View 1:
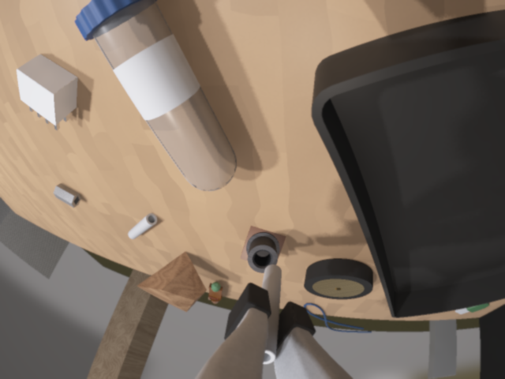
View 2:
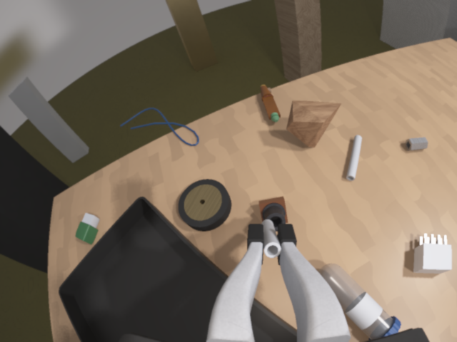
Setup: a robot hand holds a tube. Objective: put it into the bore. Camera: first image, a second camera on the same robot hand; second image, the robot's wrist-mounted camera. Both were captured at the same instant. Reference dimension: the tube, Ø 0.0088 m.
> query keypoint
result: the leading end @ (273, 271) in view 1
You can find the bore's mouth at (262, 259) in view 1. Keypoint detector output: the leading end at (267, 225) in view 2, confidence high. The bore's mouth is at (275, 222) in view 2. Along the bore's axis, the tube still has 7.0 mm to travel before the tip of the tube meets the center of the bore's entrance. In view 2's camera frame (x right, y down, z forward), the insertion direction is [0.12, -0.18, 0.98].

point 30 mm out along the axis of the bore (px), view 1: (262, 284)
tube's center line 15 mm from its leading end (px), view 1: (271, 289)
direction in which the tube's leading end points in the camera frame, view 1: [0.14, -0.24, 0.96]
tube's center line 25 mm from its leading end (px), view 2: (269, 234)
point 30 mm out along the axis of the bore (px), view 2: (278, 240)
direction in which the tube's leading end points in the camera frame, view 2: [0.12, 0.00, 0.99]
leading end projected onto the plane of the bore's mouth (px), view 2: (266, 221)
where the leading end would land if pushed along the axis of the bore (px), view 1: (272, 266)
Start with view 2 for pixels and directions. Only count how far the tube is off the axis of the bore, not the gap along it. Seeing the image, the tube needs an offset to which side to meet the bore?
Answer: The right
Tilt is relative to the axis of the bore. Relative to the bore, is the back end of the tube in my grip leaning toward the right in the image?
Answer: Yes
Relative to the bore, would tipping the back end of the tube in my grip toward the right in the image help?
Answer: No
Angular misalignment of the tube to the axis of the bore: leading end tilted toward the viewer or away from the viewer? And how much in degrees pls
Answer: away, 10°
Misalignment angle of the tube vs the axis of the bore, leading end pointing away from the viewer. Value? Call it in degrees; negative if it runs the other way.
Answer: 10
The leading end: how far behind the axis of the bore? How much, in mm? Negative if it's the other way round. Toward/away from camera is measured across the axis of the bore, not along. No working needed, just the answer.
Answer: -2.2
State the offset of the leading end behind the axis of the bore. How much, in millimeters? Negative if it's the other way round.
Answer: -2.2
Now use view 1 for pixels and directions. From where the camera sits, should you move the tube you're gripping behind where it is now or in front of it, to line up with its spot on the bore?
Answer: In front
